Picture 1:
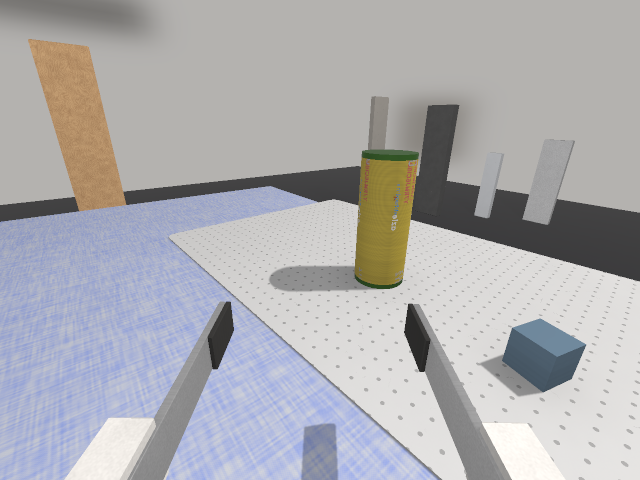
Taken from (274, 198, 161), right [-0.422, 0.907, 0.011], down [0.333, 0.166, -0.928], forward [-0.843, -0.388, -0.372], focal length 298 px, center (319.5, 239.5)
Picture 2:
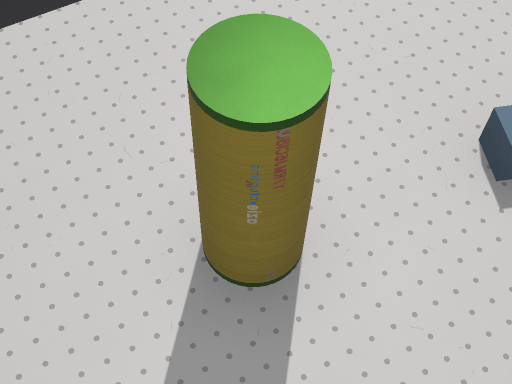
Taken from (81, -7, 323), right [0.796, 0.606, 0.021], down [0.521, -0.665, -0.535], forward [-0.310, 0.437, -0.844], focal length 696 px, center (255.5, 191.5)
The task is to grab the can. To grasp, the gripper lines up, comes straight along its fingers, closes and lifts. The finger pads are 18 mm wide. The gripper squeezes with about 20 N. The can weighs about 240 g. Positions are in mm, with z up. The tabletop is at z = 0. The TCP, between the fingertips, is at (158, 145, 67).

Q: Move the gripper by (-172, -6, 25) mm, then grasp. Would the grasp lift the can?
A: Yes.
